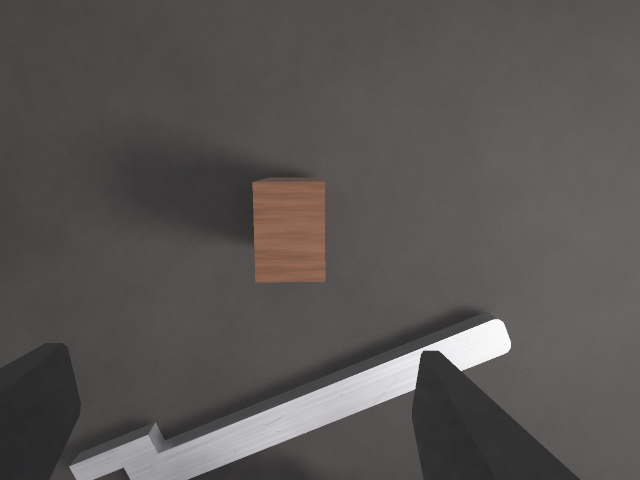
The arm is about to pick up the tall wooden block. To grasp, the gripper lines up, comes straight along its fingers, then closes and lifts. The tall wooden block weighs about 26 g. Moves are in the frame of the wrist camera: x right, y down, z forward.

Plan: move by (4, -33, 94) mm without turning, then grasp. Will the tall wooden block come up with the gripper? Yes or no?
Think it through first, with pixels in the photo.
Open fingertips: (215, 219) and (375, 223)
Their height above the table: 24 mm
Way in: clear.
The fingers overlap it by 40 mm from their tips.
Width at the pads: 22 mm
Once gripped, the pads press on it head-on.
Weight: about 26 g
Center of mass: (292, 221)
The pads can hold that.
Answer: Yes

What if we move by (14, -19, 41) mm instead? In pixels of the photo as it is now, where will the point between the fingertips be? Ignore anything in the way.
(321, 265)

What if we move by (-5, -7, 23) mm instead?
(241, 317)

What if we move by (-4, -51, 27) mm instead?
(249, 137)

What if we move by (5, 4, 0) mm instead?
(271, 398)
